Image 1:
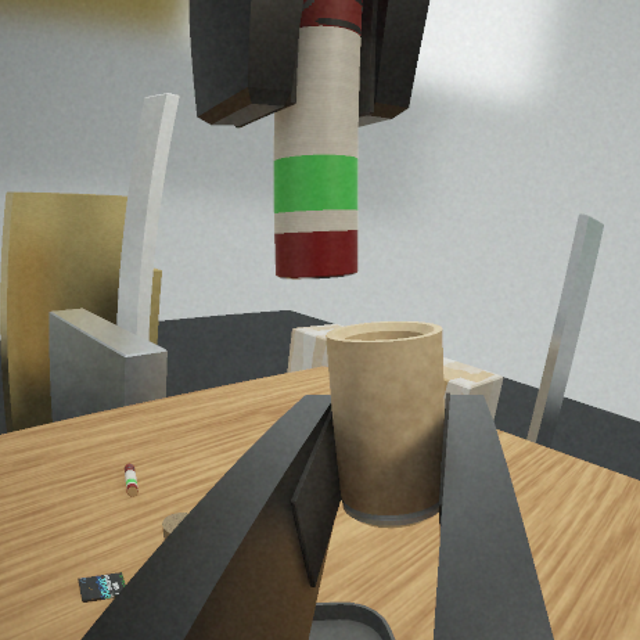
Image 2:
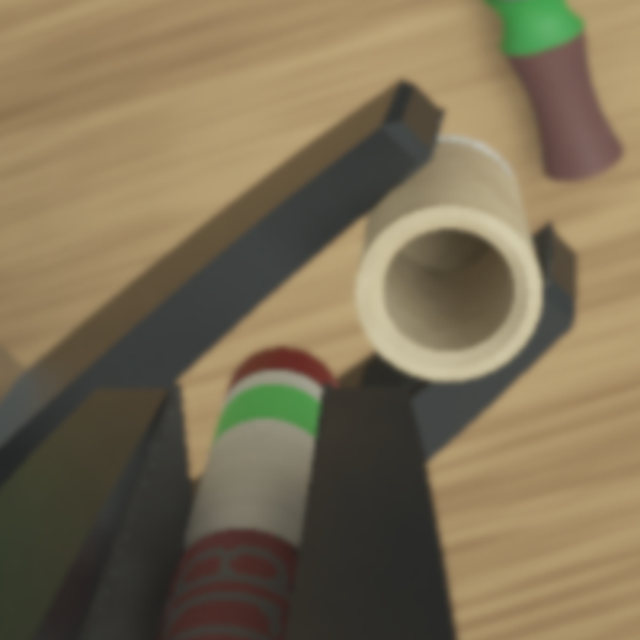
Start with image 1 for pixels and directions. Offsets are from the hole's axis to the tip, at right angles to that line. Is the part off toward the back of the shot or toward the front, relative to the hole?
Toward the front

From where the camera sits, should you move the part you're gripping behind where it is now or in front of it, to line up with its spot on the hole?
Behind

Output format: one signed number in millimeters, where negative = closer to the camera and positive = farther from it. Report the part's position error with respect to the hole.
-13.8

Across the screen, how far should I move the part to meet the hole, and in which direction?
8.9 mm to the right

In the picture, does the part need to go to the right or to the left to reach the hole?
It needs to go to the right.

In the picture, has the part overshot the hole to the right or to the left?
It has overshot to the left.
